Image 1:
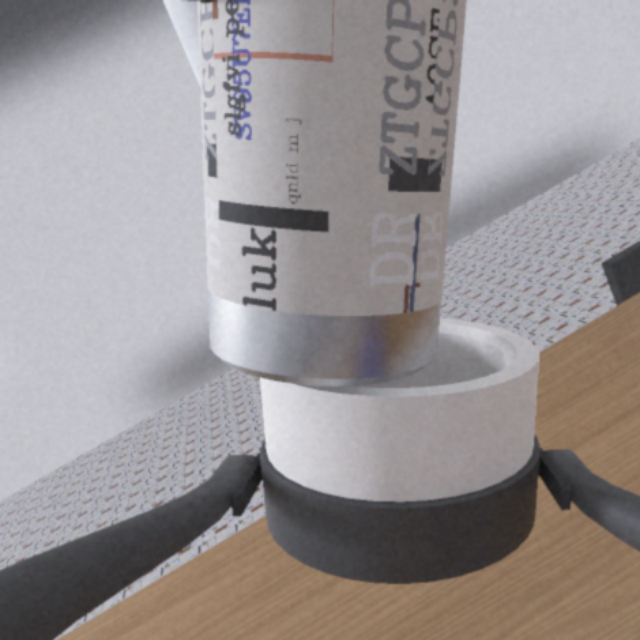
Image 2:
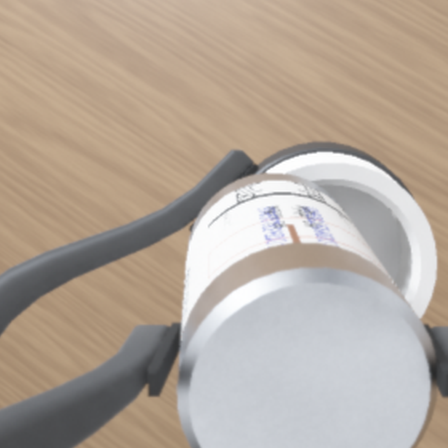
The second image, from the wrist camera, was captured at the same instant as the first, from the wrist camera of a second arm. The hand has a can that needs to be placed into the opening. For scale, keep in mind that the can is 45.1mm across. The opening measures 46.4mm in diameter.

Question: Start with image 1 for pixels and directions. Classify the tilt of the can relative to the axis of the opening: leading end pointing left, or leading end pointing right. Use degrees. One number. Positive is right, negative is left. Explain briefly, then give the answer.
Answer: Leading end at (325, 353)
50 mm back along its center line: (332, 82)
If it were straight, that would be at (311, 81)
The difference has a component of 20.9 px right
At about 5.68 px/mm, that's 20.9 / 5.68 = 3.7 mm
Its back end leans asin(3.7 / 50) = 4° that way, so its leading end points left
So: -4

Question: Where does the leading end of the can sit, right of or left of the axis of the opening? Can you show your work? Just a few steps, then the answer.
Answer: Leading end at (325, 353), opening at (399, 349)
Gap along the axis ≈ 1.7 mm
Pushed straight in, it lands at (326, 361)
Its miss has a component of 73.1 px left
Scale that way ≈ 4.78 px/mm
Offset = 73.1 / 4.78 = 15.3 mm
So: left

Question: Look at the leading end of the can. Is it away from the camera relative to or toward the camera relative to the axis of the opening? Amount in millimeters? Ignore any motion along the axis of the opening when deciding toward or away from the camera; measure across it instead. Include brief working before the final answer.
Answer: Image 1: leading end at (325, 353), opening at (399, 349)
Image 2: leading end at (272, 253), opening at (330, 269)
Let g be the gap along the axis, d the offset away from image 1's camera, and s the offset to the right in image 1
s ≈ -15.3 mm
In image 1 it looks -0.7 mm out along the axis: 0.96 g + 0.28 d + 0.02 s = -0.7
In image 2 it looks -13.6 mm across the axis (right is positive): 0.89 d + 0.46 s = -13.6
Solving: g = 1.7 mm, d = -7.4 mm
So: toward, 7.4 mm
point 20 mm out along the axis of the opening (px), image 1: (398, 255)
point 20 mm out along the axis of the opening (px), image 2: (337, 289)
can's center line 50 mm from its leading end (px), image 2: (290, 319)
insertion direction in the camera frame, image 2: [-0.08, -0.26, 0.96]
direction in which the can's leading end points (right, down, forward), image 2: [-0.13, -0.30, 0.94]
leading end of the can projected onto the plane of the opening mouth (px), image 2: (271, 252)
